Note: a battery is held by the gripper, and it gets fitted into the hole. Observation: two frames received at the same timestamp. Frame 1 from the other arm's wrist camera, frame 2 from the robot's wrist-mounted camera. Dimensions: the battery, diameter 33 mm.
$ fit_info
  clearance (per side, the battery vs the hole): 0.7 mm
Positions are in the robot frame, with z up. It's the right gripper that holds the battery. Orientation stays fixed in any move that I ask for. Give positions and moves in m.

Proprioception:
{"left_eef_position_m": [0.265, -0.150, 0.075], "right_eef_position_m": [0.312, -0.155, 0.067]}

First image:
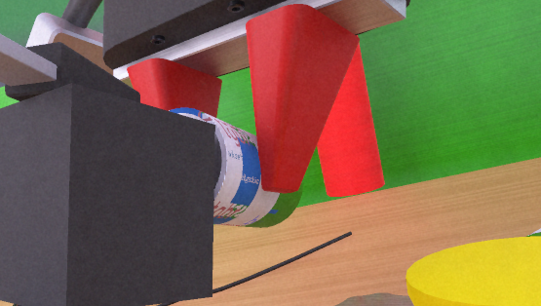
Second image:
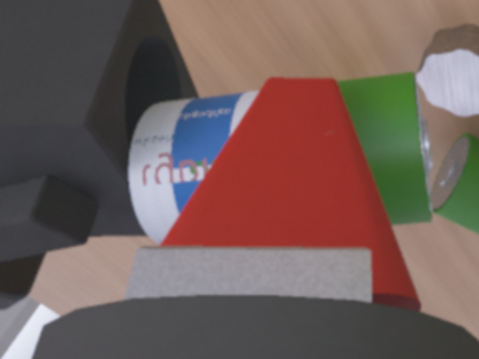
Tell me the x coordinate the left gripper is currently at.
0.265 m
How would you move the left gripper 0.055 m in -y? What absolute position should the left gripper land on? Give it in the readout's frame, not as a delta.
[0.265, -0.205, 0.075]
